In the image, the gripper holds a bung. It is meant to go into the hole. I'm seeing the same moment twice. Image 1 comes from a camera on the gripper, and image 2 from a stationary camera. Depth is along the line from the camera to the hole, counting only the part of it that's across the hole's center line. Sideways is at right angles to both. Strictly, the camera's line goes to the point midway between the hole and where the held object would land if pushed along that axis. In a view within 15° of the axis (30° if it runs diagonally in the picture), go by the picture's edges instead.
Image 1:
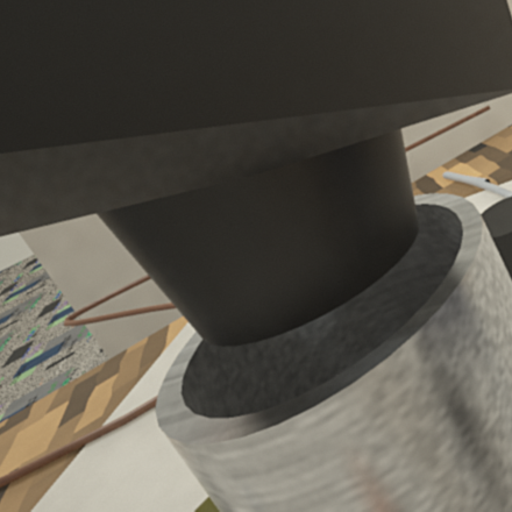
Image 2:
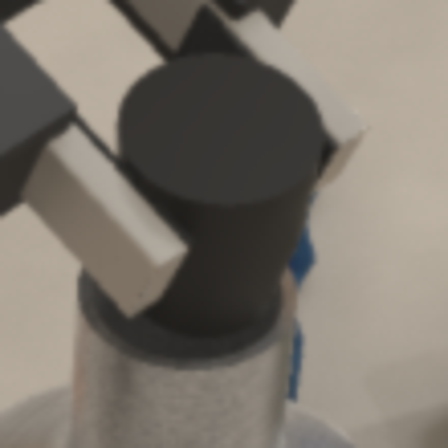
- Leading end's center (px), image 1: [316, 267]
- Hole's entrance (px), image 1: [331, 288]
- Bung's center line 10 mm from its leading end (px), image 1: [275, 176]
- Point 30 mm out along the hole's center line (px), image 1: [168, 2]
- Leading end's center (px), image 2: [200, 282]
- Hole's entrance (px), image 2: [187, 293]
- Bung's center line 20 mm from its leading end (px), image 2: [212, 188]
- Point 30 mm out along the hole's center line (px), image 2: [200, 137]
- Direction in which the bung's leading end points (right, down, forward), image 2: [0.01, 0.64, 0.77]
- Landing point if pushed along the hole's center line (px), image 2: [199, 292]
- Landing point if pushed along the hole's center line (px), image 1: [325, 283]
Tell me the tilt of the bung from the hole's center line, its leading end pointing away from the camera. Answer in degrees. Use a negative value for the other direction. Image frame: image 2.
+5
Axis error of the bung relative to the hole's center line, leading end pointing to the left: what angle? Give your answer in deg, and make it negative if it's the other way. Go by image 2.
+2
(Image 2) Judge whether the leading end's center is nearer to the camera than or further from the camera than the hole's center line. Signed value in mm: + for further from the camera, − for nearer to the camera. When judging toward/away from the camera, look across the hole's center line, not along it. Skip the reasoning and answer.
+0.4
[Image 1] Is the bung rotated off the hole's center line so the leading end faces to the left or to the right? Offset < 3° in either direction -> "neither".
Left
